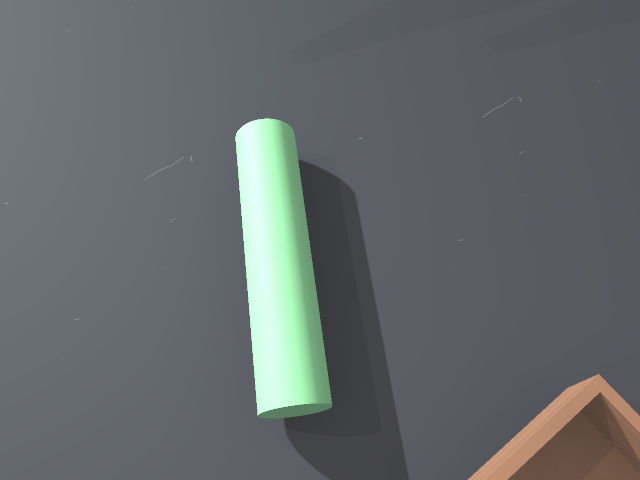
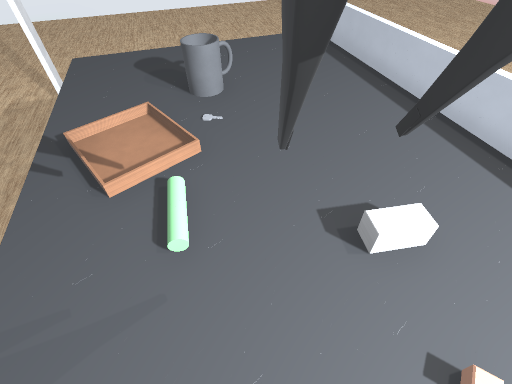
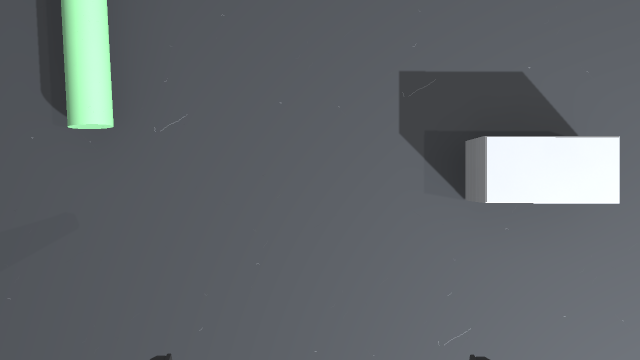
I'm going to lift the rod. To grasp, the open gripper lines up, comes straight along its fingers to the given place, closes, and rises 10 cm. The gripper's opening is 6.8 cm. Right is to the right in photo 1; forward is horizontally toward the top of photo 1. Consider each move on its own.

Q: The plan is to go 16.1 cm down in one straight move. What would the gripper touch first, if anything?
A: Nothing

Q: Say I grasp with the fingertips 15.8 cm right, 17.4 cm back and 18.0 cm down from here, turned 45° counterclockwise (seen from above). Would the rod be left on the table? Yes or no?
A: Yes

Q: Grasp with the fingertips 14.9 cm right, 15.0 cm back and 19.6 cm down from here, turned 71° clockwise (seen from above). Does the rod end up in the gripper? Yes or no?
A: No

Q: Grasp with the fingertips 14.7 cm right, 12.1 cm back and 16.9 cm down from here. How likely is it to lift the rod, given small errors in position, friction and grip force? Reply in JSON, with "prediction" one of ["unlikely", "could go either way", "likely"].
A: {"prediction": "unlikely"}

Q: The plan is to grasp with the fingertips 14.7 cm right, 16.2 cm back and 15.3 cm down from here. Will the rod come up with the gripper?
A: No.

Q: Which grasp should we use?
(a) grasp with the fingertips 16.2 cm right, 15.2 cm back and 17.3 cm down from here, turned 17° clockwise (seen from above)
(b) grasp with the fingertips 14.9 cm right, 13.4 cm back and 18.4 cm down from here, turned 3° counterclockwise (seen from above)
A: (b)

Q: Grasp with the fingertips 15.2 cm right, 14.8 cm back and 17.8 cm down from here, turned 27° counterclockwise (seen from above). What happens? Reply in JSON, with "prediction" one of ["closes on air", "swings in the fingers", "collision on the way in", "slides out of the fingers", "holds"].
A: {"prediction": "slides out of the fingers"}
